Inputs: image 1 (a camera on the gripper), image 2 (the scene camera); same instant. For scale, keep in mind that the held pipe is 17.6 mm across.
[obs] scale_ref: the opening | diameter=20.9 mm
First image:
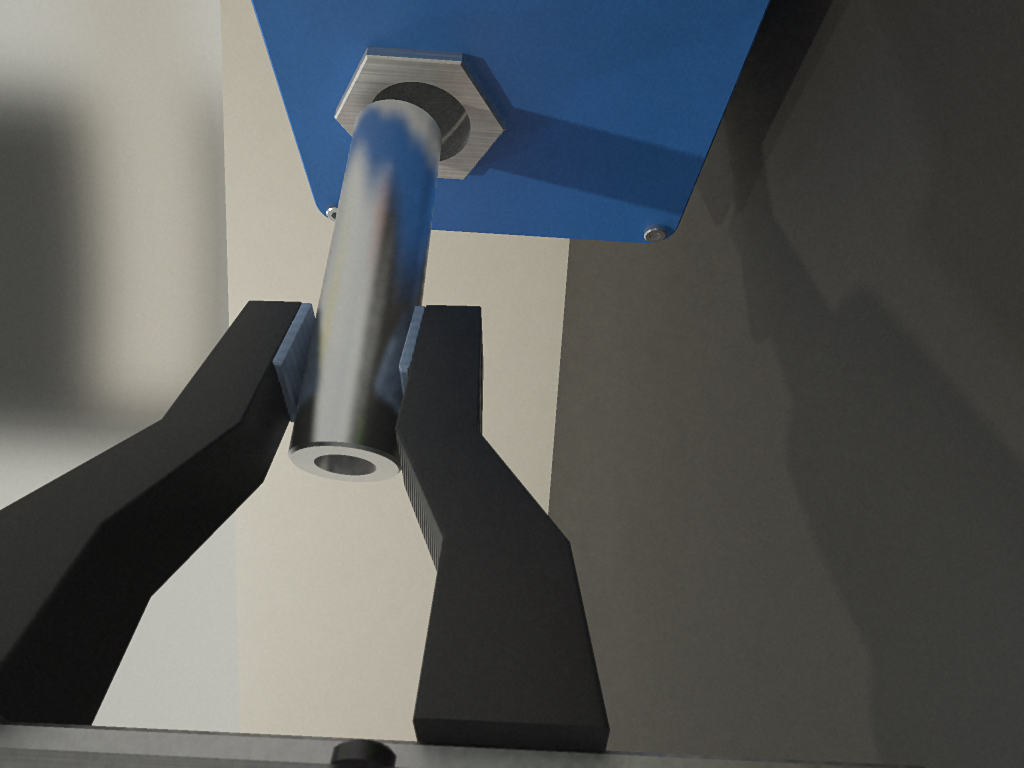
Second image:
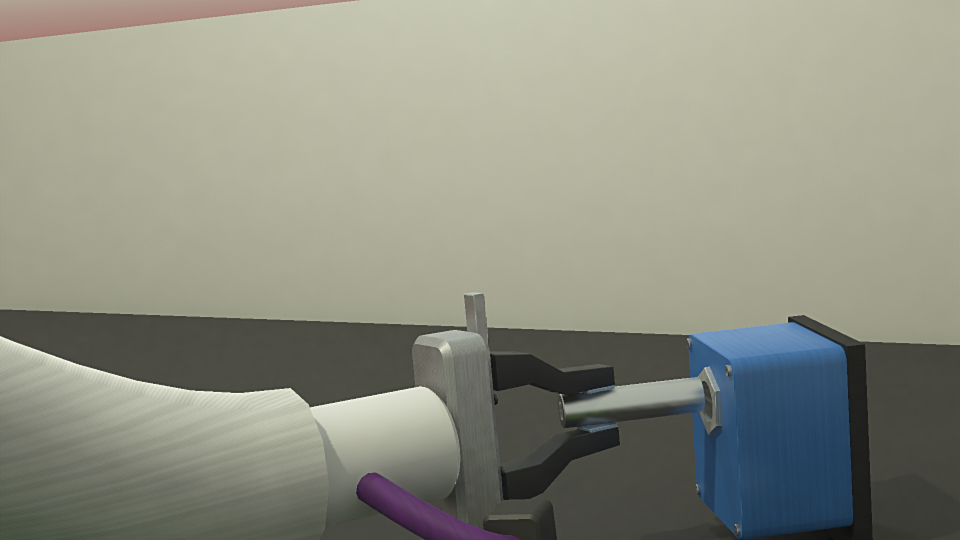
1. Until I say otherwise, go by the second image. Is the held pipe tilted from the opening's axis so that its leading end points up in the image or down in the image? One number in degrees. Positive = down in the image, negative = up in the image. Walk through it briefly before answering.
Leading end at (699, 394)
50 mm back along its center line: (602, 405)
If it were straight, that would be at (602, 405)
The difference has a component of 0.0 px up in the image
At about 2.02 px/mm, that's 0.0 / 2.02 = 0.0 mm
Its tail end leans asin(0.0 / 50) = 0° that way
Final answer: 0
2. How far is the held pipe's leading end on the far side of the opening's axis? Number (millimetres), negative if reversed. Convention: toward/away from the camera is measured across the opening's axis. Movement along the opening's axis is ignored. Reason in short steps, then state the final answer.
The second image: leading end at (699, 394), opening at (706, 401)
The first image: leading end at (398, 135), opening at (420, 124)
Let g be the gap along the axis, d the offset away from the second image's camera, and s the offset downward in the second image
s ≈ -3.9 mm
In the second image it looks 2.9 mm out along the axis: 0.96 g + 0.27 d = 2.9
In the first image it looks 2.8 mm out along the axis: 0.69 g + 0.65 d - 0.32 s = 2.8
Solving: g = 3.3 mm, d = -1.2 mm
Final answer: -1.2
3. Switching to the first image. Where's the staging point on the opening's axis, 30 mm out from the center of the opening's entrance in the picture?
(403, 240)
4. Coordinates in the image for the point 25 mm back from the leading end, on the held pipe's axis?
(382, 232)
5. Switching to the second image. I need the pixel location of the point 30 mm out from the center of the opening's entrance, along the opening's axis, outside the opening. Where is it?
(648, 408)
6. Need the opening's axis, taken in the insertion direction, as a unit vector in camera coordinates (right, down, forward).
[0.99, -0.10, 0.12]
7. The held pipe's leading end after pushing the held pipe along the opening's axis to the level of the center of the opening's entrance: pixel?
(705, 393)
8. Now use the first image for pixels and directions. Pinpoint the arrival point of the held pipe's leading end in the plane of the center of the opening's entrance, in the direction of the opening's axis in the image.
(400, 123)
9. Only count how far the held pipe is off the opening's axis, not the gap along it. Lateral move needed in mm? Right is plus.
3.9 mm
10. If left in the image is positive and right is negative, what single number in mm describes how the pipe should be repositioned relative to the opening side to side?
-3.9 mm
